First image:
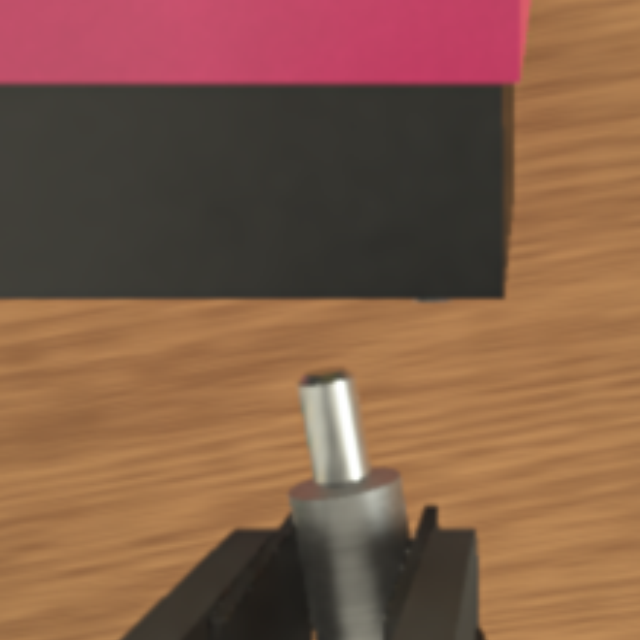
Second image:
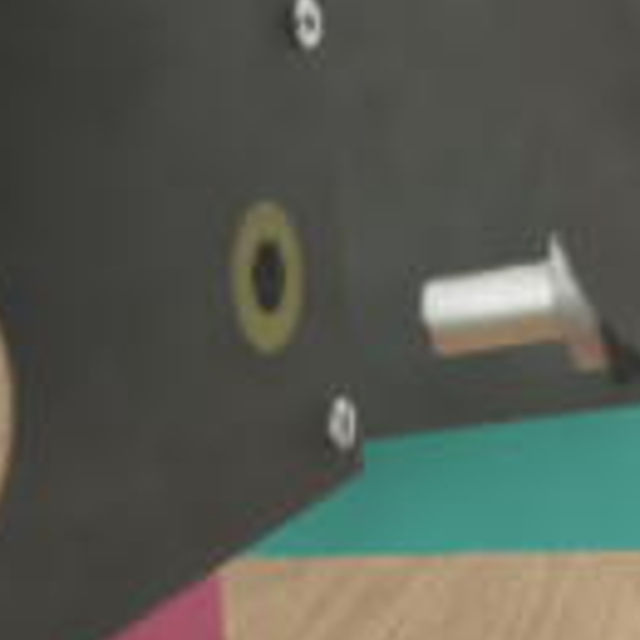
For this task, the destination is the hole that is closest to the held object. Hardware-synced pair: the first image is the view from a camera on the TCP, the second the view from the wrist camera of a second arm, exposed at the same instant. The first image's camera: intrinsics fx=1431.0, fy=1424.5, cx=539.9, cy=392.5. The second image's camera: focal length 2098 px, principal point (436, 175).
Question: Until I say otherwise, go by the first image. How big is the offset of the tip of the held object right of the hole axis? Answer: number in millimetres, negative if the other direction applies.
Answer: -2.6
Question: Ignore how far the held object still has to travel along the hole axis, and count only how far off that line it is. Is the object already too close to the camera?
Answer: No
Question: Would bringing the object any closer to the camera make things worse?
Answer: No
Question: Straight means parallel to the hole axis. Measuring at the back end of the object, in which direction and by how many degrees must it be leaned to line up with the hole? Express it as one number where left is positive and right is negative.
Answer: +7°
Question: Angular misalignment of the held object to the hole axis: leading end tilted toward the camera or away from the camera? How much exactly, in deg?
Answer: 8° away
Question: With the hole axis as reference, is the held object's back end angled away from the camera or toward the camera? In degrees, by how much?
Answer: 8° toward
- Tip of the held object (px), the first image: (324, 371)
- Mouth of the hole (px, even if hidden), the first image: (347, 229)
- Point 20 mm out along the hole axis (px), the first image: (356, 440)
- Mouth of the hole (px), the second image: (268, 276)
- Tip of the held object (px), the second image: (425, 319)
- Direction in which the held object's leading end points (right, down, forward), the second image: [-0.95, 0.17, 0.25]
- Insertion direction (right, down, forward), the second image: [-0.93, 0.04, 0.37]
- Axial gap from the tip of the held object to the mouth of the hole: 14.1 mm
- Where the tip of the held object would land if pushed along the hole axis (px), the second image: (253, 322)
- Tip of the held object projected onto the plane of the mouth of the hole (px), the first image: (316, 222)
